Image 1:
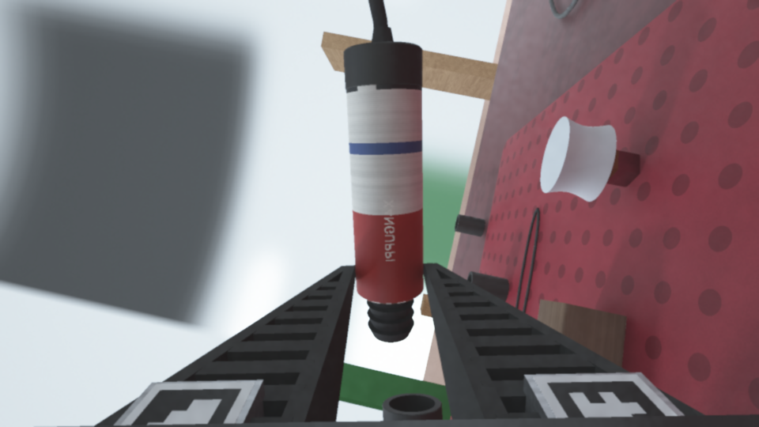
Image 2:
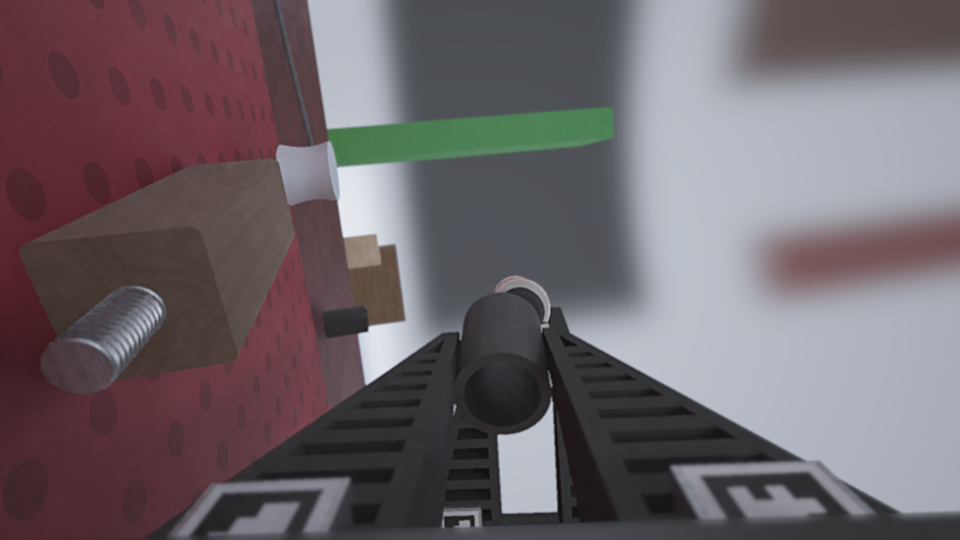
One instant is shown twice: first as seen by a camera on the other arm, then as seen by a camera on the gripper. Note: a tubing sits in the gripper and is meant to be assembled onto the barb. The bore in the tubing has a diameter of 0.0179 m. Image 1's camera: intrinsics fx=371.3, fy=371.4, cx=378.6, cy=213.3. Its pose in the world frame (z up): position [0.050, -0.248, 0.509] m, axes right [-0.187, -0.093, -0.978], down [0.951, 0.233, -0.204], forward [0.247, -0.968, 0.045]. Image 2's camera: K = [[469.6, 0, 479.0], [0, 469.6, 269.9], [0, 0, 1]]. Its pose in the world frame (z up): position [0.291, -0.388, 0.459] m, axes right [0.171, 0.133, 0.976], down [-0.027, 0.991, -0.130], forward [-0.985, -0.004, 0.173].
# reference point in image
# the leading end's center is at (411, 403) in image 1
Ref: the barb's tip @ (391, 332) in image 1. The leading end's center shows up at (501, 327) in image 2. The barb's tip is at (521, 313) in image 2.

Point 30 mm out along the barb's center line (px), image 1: (393, 401)
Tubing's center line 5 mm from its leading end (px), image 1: (412, 416)
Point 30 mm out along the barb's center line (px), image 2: (525, 322)
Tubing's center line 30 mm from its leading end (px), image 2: (502, 387)
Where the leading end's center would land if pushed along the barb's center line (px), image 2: (501, 317)
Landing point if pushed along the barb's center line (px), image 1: (410, 333)
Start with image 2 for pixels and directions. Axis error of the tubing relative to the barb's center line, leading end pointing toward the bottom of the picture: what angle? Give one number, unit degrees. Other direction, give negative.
-21
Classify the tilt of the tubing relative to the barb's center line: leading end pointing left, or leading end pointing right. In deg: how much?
0°
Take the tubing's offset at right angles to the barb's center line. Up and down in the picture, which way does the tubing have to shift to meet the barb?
Up
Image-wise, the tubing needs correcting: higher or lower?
Higher
